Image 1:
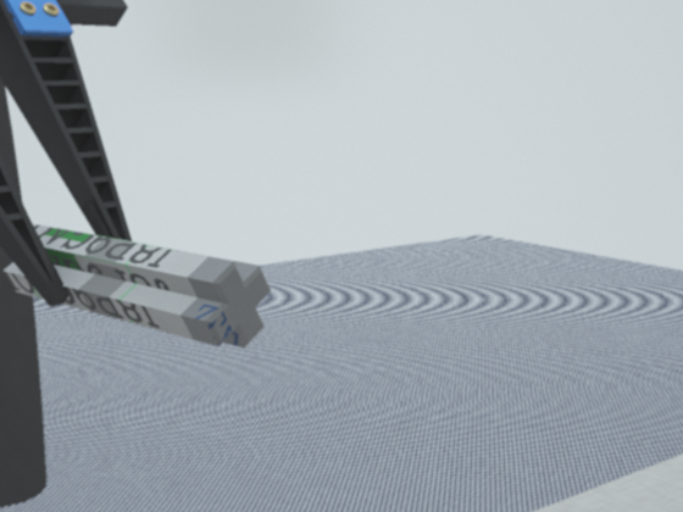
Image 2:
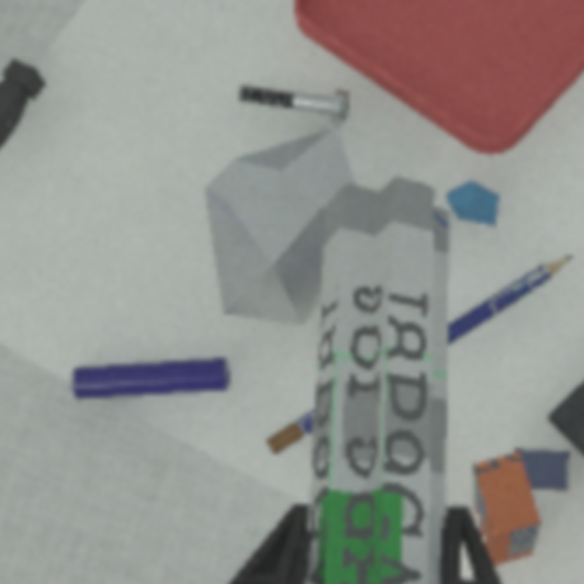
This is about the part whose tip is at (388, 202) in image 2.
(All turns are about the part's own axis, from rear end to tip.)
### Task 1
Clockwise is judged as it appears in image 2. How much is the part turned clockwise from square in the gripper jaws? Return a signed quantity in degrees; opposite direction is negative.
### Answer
30
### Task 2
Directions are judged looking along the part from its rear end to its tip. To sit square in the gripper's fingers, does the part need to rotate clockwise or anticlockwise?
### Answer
Anticlockwise
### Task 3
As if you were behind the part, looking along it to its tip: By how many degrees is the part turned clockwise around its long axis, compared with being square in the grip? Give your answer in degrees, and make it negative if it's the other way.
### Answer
30
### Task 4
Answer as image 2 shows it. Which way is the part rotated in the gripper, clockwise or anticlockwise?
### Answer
Clockwise
